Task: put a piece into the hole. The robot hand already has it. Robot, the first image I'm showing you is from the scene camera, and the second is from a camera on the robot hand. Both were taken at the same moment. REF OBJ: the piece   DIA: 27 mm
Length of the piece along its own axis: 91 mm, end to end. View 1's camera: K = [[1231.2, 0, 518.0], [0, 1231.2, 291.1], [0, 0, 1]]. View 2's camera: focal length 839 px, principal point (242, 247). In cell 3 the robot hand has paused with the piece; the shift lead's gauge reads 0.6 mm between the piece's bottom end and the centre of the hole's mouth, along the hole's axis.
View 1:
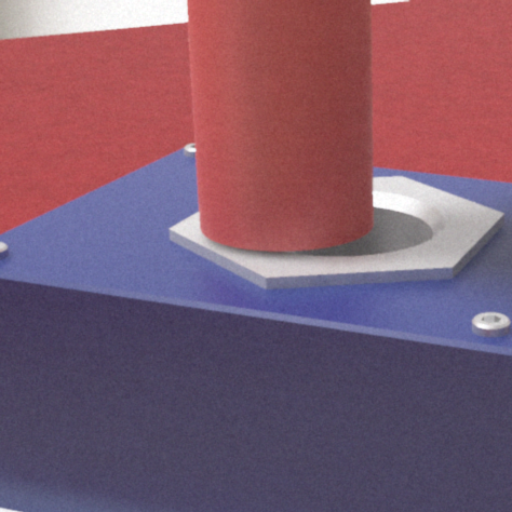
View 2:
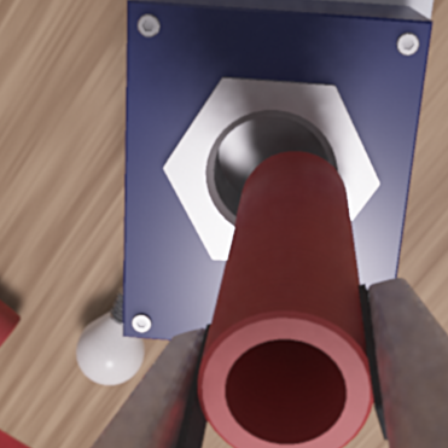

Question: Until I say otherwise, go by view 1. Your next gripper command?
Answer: Move the piece 0.0086 m right and 0.0031 m to the far side. Then guide it straight in.
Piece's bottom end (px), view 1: (287, 224)
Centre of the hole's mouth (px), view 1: (342, 220)
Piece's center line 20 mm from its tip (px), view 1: (283, 99)
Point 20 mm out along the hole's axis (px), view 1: (339, 99)
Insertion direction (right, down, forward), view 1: [-0.03, 0.93, 0.37]
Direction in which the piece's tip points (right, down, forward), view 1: [-0.03, 0.94, 0.34]
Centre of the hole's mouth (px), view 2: (271, 176)
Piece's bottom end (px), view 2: (294, 203)
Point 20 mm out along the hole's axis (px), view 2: (270, 200)
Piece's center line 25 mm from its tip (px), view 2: (293, 238)
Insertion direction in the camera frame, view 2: [0.04, -0.36, 0.93]
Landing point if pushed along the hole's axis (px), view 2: (294, 202)
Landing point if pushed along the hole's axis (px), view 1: (288, 228)
